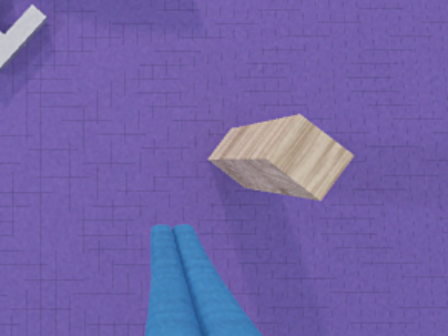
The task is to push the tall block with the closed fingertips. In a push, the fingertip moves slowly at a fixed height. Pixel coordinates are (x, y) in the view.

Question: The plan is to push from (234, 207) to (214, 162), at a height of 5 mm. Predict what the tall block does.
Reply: It slides, and turns clockwise by about 20° (seen from above).
